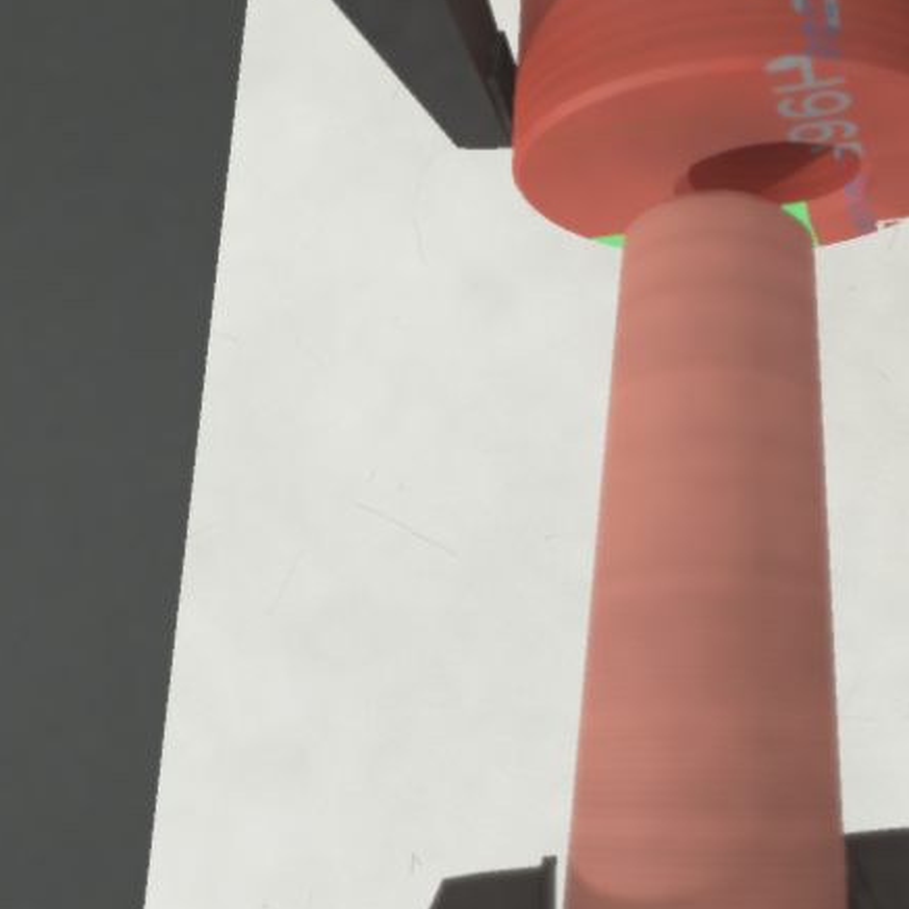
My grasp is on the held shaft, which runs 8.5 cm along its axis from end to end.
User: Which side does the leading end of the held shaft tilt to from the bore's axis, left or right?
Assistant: Right

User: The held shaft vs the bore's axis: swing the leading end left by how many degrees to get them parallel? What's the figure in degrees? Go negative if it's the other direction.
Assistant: 3

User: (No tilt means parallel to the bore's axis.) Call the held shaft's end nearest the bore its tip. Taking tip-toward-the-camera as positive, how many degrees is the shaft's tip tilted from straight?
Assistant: -11 degrees

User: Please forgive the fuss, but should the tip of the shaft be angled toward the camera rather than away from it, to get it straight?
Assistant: Yes

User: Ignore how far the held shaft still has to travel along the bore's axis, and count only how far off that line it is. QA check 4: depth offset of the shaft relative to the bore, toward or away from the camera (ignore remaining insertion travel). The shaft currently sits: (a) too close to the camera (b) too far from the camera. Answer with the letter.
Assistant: a

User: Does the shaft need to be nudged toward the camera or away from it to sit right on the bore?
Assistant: Away from it

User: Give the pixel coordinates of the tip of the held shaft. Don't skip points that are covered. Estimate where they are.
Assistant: (718, 233)

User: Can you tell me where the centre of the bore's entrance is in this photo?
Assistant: (775, 186)

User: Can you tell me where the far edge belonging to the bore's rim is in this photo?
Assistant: (775, 218)

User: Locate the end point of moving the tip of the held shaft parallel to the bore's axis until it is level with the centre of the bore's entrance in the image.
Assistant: (714, 147)

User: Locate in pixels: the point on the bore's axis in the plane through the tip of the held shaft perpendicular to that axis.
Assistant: (781, 265)

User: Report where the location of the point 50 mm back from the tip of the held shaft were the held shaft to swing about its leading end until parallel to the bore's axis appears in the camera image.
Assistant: (745, 726)
